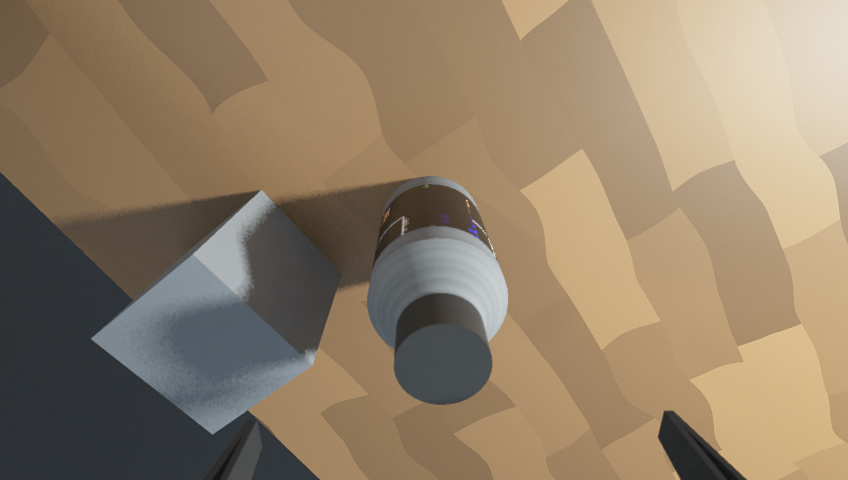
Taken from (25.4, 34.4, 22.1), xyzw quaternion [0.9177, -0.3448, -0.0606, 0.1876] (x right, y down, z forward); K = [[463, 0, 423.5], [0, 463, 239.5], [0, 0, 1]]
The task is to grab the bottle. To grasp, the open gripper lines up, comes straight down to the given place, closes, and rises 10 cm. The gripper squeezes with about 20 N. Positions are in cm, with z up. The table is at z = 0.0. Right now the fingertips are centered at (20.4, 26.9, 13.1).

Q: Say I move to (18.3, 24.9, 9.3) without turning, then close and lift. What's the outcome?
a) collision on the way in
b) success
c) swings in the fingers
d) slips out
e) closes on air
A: e

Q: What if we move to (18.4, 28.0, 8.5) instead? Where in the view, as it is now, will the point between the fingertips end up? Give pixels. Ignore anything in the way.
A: (383, 338)

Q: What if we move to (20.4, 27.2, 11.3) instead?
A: (448, 374)

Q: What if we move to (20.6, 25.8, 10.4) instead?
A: (478, 377)

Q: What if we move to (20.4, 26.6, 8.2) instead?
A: (453, 327)

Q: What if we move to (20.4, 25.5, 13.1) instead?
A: (493, 457)

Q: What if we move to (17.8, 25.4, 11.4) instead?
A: (421, 452)

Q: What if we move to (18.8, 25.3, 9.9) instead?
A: (445, 405)
